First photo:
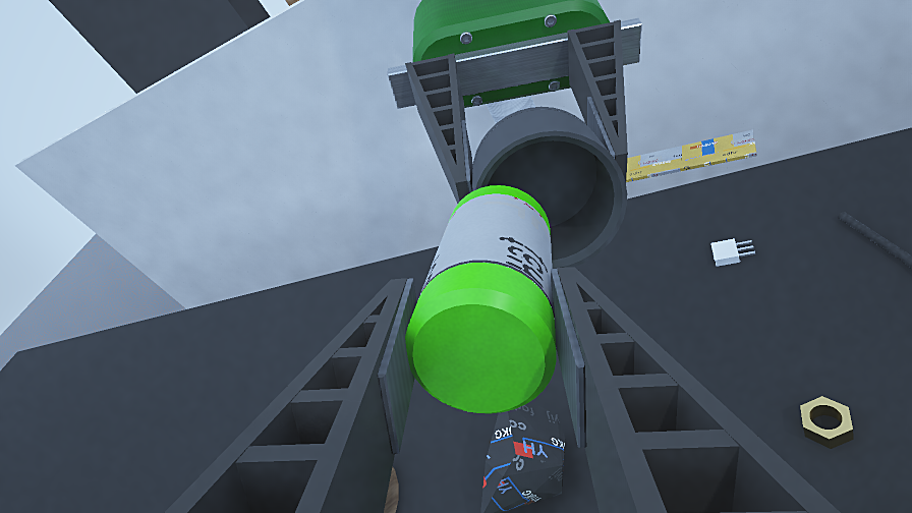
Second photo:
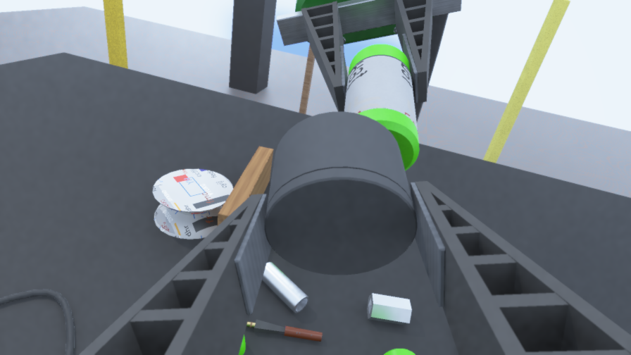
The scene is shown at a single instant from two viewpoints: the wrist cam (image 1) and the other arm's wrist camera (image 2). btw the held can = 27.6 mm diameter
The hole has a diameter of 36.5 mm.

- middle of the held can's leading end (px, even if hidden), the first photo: x=499, y=230
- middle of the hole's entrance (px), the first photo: x=549, y=206
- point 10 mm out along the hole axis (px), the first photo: x=554, y=220
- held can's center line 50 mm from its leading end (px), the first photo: x=482, y=334
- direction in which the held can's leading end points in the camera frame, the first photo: [0.16, -0.42, 0.89]
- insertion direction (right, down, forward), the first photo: [0.04, -0.45, 0.89]
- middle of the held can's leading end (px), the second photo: x=379, y=154
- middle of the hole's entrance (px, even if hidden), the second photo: x=337, y=164
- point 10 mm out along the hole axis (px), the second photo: x=336, y=146
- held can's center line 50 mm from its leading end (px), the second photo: x=378, y=79
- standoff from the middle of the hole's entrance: 5.9 mm
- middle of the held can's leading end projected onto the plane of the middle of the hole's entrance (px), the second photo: x=381, y=165
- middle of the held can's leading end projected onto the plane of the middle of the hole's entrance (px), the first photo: x=497, y=221
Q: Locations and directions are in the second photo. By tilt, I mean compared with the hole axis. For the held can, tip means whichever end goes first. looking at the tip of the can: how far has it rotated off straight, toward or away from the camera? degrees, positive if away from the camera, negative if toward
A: +3°
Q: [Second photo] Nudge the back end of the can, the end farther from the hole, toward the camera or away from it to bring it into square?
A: Away from it
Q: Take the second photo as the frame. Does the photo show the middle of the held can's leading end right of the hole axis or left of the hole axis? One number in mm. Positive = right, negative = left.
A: 14.7
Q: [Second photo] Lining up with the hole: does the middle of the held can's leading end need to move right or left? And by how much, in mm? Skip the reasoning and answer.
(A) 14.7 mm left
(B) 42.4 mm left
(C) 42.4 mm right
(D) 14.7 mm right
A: A
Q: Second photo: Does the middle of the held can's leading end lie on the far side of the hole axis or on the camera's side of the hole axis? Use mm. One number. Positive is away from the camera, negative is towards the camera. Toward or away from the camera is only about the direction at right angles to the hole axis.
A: 2.7
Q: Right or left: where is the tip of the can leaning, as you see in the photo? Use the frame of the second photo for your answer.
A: left
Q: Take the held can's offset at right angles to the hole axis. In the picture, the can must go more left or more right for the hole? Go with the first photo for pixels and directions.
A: More right
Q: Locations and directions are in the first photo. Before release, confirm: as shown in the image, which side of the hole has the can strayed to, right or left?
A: Left
